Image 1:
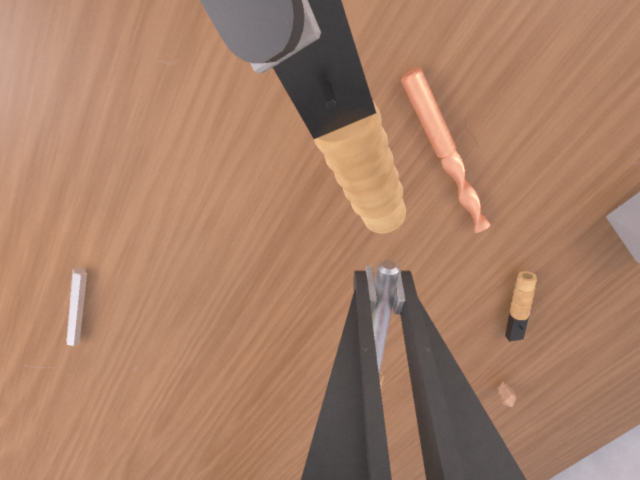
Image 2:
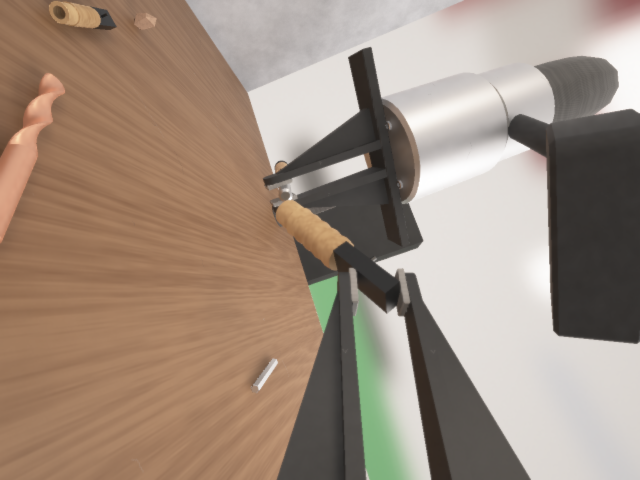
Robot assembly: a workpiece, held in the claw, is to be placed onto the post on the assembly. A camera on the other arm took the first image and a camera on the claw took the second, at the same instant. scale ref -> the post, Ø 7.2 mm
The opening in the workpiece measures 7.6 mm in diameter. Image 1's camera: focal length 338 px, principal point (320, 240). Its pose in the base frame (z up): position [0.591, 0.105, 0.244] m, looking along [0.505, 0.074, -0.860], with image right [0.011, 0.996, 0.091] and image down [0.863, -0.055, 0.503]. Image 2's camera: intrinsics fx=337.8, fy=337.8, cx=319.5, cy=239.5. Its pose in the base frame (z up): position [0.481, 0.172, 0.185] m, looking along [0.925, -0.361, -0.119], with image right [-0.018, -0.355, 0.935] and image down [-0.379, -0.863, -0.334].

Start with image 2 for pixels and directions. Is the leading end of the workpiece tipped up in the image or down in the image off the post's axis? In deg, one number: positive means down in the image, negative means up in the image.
-14

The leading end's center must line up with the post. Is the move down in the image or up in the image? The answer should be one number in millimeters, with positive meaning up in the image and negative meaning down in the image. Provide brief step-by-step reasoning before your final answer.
Leading end at (287, 211), post at (285, 195)
Gap along the axis ≈ 18.7 mm
Pushed straight on, it lands at (285, 202)
Its miss has a component of 6.7 px down in the image
Scale that way ≈ 1.87 px/mm
Offset = 6.7 / 1.87 = 3.6 mm
Final answer: 3.6

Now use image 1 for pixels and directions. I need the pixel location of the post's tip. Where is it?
(388, 264)

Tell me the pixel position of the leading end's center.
(384, 214)

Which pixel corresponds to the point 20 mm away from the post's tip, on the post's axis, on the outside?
(397, 212)

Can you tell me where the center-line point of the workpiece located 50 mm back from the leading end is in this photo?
(324, 75)

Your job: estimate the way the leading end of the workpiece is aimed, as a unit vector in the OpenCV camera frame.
[0.37, 0.42, 0.83]

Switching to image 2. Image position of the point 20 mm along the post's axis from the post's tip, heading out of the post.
(286, 205)

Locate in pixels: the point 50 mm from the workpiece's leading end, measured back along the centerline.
(357, 269)

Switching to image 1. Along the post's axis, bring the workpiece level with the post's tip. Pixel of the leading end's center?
(377, 262)
